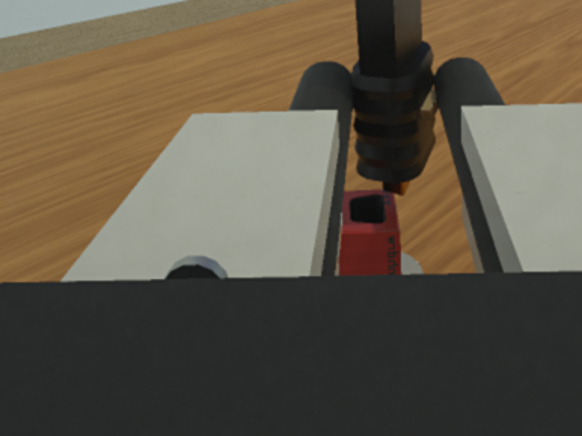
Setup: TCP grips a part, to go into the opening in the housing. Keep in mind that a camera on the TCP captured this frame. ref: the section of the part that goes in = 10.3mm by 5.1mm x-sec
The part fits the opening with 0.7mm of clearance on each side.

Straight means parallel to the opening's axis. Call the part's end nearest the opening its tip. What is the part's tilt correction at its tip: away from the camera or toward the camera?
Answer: The tip needs 6.2° toward the camera.
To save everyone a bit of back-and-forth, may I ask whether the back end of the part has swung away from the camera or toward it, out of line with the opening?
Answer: Toward
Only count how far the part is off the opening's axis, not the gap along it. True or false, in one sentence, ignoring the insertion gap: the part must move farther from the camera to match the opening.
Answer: False, it must not move farther from the camera.
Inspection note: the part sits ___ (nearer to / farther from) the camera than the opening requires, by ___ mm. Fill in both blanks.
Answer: Farther from, 4.7 mm
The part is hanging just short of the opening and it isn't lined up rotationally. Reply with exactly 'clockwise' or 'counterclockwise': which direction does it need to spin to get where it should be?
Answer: counterclockwise
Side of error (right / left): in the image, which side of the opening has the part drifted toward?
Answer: Right
